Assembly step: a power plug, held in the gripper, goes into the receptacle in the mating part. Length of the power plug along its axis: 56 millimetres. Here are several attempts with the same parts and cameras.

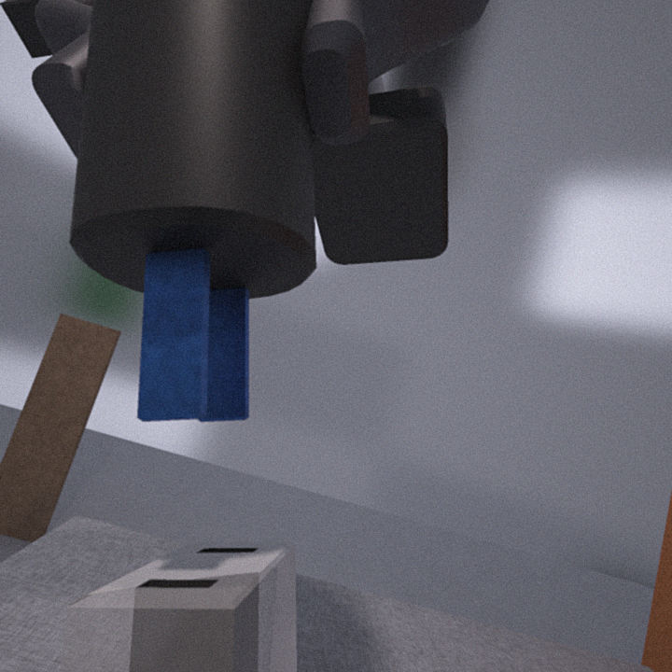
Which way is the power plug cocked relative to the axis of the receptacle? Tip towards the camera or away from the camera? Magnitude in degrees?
2° away
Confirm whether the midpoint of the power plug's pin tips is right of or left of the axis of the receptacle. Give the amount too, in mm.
1 mm left
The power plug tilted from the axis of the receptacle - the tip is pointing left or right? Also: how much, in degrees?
1° right
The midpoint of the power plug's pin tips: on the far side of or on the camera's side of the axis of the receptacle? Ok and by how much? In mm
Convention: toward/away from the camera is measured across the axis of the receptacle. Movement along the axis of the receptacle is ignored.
4 mm to the camera's side

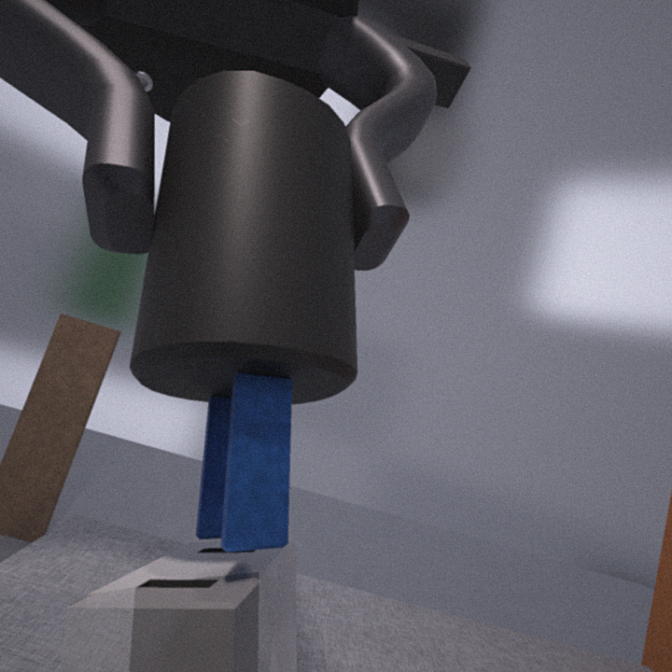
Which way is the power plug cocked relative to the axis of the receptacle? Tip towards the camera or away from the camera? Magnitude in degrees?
5° towards
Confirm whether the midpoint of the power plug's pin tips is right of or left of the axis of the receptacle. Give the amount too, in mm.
3 mm right
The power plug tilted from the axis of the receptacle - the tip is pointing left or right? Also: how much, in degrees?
3° left
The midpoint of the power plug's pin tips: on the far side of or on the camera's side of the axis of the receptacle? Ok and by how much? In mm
2 mm to the camera's side

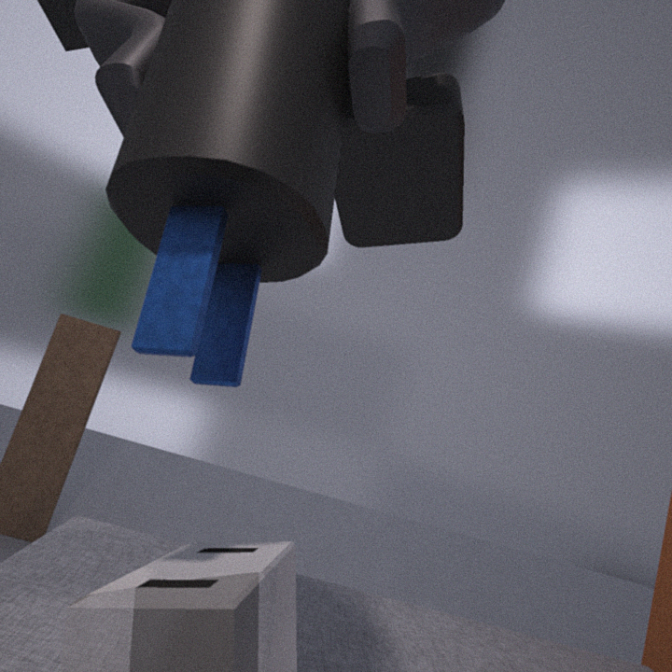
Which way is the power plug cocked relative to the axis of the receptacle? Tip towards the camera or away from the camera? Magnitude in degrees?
3° towards
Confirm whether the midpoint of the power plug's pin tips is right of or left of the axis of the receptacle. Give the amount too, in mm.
2 mm left
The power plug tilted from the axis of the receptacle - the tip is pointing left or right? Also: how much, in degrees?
9° left
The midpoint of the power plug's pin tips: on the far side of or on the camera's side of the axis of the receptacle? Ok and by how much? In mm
3 mm to the camera's side

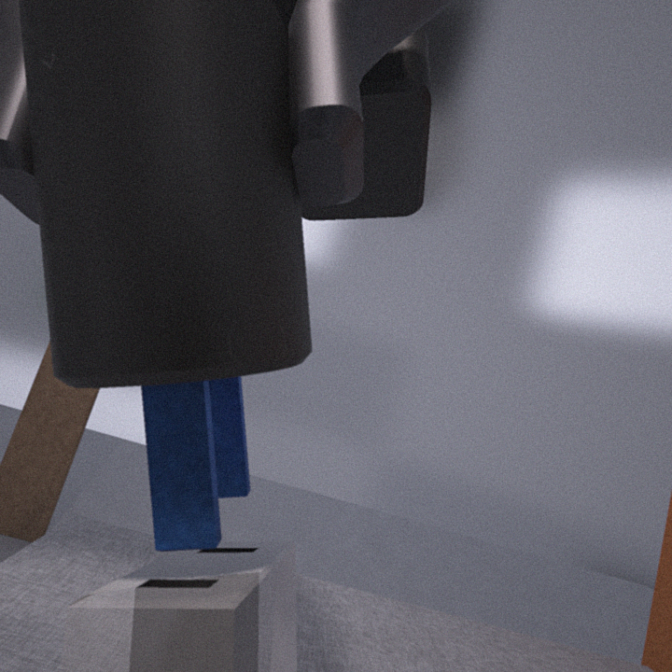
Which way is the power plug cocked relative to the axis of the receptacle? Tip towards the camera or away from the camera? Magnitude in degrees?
15° away
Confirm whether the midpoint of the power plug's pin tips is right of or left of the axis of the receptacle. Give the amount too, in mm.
0 mm
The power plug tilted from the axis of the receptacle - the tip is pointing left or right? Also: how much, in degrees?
7° right
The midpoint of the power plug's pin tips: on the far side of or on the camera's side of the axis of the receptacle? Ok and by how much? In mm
2 mm to the far side

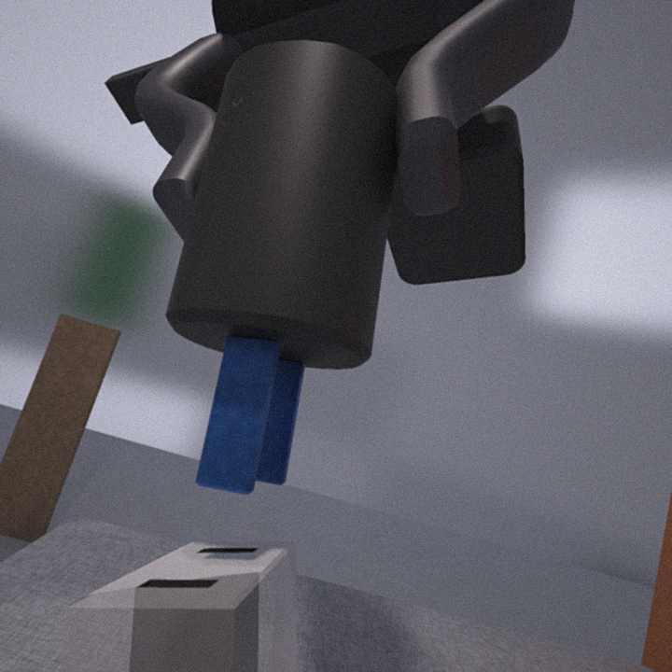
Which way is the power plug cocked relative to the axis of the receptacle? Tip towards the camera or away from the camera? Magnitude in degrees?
3° away
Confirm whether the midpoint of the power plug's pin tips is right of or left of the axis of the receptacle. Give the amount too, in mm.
4 mm right
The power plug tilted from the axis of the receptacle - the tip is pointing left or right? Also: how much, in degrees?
10° left
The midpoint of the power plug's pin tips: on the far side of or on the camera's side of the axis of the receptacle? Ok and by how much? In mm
3 mm to the far side

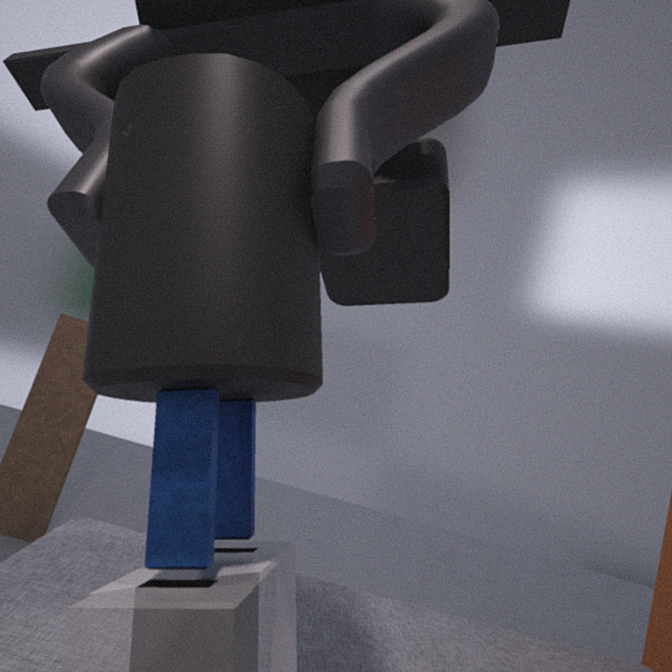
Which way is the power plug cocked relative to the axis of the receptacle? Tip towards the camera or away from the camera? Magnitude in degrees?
0°
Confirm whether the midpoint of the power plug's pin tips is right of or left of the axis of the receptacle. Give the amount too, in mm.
0 mm
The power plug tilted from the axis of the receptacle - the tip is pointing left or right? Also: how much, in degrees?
0°
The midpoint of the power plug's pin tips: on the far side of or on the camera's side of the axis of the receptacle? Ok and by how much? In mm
0 mm

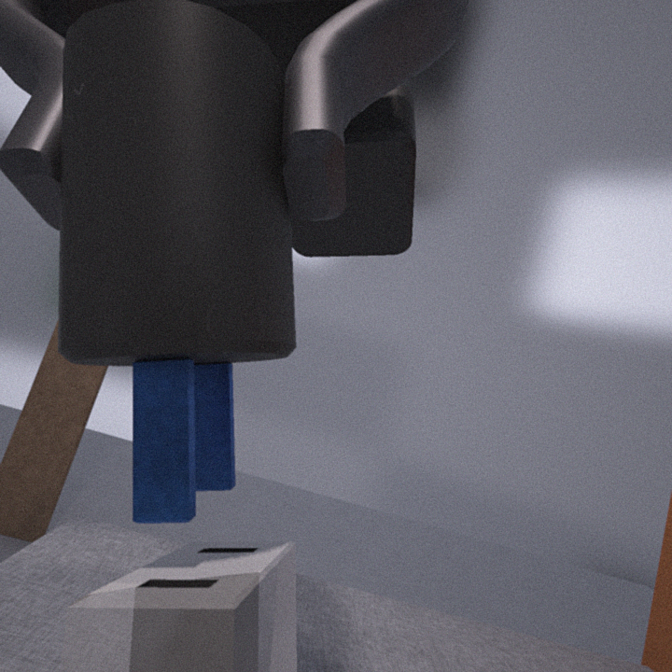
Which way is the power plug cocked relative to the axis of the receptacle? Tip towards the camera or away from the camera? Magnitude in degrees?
8° away
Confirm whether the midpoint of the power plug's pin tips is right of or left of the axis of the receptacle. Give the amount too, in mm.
2 mm left
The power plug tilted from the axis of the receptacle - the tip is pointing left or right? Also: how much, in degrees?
3° right
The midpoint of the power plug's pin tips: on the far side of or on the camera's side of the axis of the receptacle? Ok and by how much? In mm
4 mm to the far side

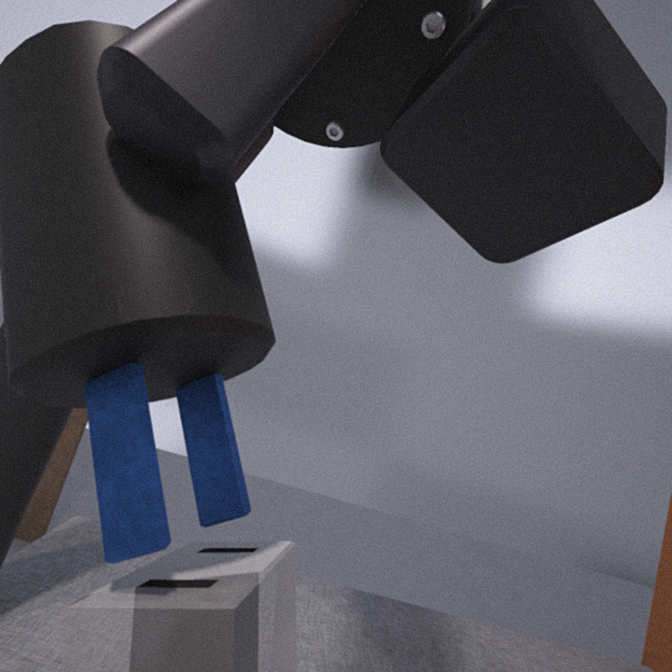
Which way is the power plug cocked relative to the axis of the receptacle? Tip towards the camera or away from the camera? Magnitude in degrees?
6° towards
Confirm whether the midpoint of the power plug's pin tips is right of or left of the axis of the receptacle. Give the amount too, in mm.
2 mm left
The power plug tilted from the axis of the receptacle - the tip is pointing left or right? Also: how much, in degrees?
13° right
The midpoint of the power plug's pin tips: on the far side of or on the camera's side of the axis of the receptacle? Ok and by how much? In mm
4 mm to the camera's side
